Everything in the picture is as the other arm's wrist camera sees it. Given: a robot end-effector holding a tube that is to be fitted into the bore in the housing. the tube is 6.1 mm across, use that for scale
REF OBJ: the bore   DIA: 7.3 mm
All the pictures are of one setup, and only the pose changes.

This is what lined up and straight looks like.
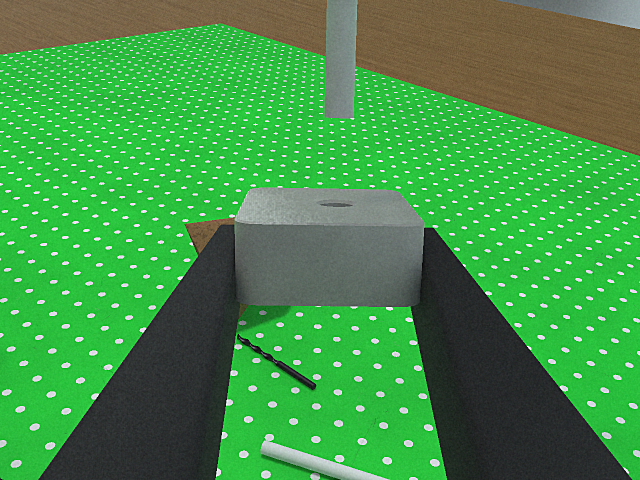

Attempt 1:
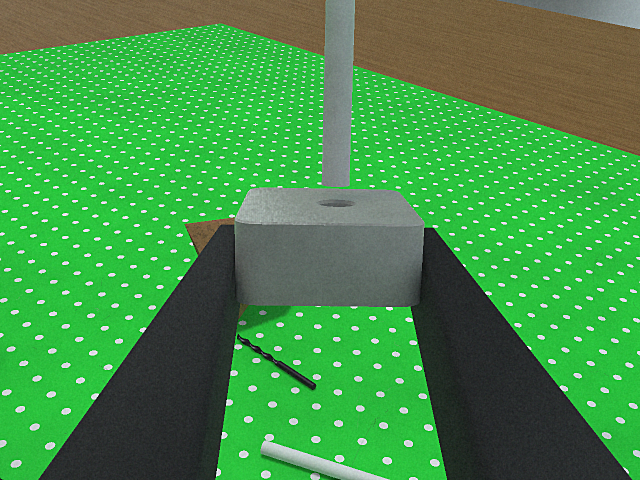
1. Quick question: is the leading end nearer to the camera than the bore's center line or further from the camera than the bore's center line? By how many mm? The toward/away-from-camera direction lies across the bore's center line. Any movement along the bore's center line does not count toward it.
5 mm further
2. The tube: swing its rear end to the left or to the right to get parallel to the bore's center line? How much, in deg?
0°
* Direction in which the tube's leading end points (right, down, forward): [-0.02, 0.97, 0.23]

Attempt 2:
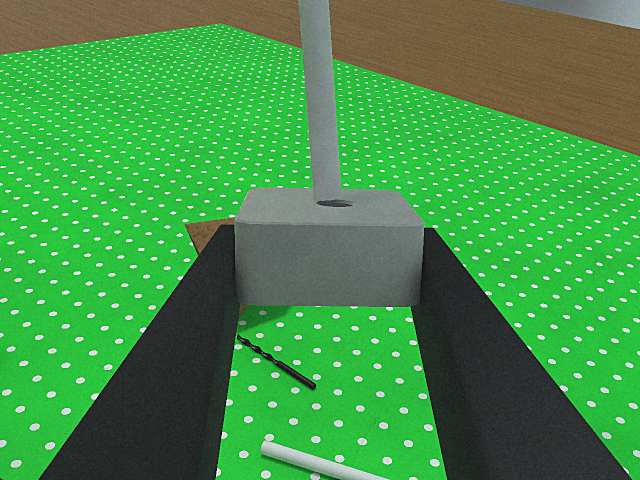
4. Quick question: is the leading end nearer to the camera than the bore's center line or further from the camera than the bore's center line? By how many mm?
2 mm further
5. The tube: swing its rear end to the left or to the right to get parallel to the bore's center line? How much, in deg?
5° right
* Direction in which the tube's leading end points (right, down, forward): [0.07, 0.97, 0.25]

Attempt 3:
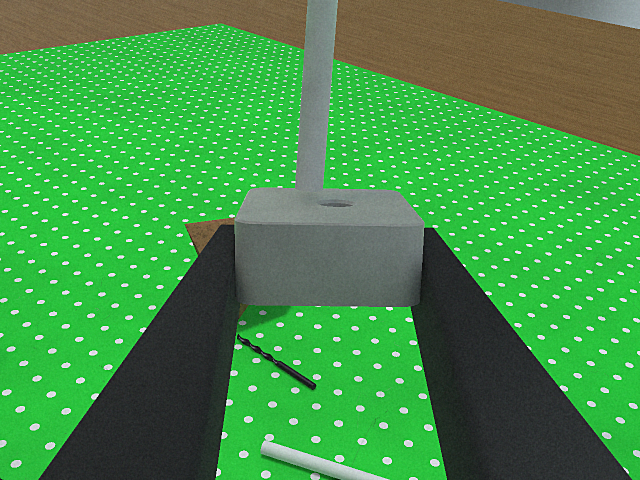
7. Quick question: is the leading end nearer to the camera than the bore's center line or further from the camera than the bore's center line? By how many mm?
3 mm further
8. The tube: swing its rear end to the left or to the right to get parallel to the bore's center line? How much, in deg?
3° left
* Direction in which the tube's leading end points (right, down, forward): [-0.08, 0.96, 0.27]

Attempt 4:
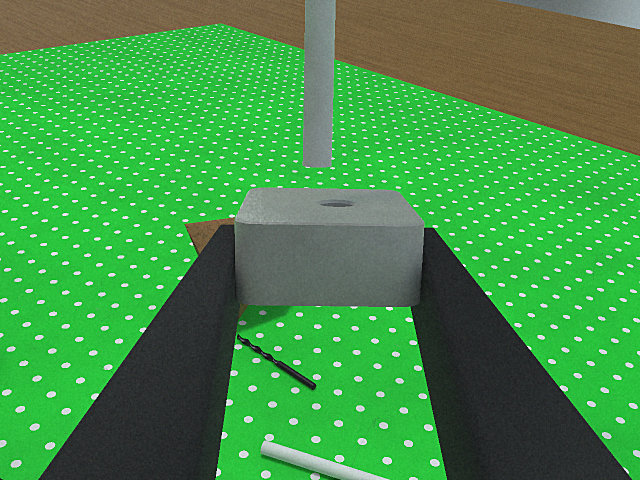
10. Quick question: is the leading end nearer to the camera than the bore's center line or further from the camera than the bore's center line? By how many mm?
0 mm
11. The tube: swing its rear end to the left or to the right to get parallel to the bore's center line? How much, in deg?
0°
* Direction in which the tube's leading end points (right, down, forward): [-0.02, 0.97, 0.23]

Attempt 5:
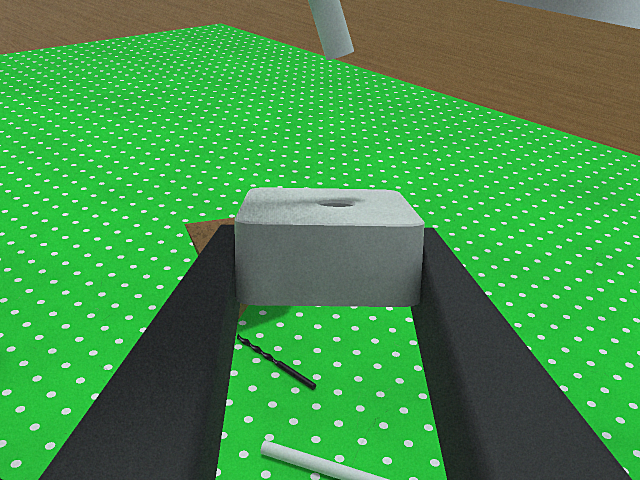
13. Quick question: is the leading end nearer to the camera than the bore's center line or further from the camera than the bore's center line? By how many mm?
3 mm further
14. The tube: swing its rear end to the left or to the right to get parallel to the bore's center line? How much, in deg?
19° right
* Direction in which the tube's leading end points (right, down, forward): [0.30, 0.89, 0.34]

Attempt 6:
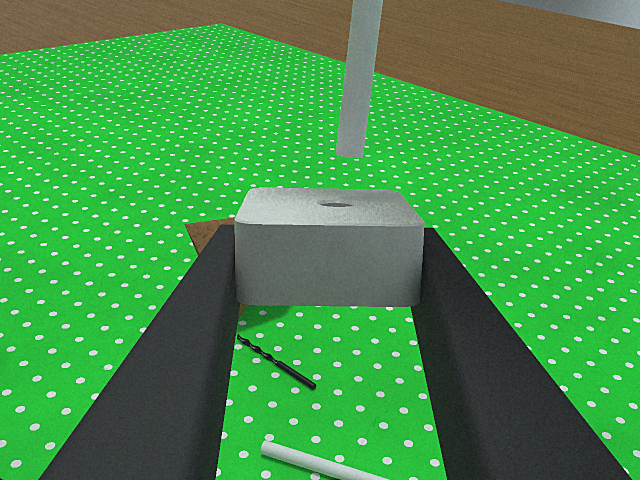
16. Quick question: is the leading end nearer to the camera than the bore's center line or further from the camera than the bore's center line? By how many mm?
7 mm further
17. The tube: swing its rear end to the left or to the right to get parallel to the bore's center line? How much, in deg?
5° left
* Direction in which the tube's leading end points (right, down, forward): [-0.11, 0.95, 0.31]
